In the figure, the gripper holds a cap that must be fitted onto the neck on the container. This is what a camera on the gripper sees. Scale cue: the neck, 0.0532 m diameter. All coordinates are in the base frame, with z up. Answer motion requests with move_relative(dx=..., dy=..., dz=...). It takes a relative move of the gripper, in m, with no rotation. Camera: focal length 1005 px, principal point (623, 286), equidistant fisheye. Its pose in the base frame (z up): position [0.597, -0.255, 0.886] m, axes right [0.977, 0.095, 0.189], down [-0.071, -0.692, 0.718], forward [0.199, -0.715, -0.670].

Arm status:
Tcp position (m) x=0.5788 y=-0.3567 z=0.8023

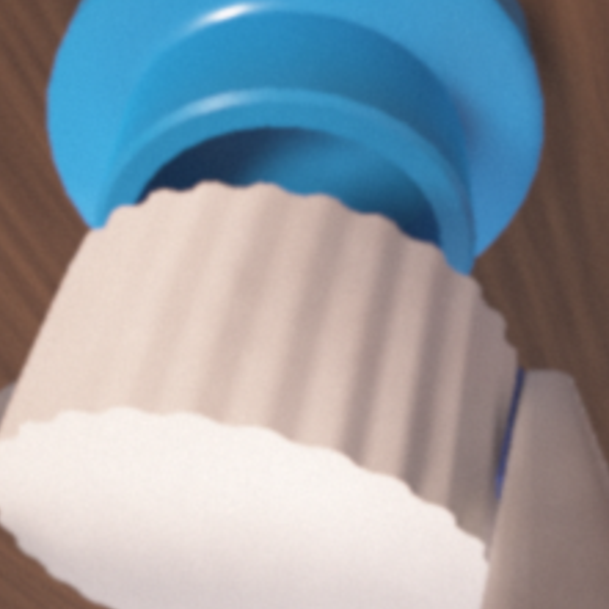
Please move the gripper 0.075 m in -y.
move_relative(dx=0.0000, dy=-0.0750, dz=0.0000)
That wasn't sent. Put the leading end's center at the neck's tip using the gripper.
move_relative(dx=-0.0002, dy=0.0045, dz=-0.0145)
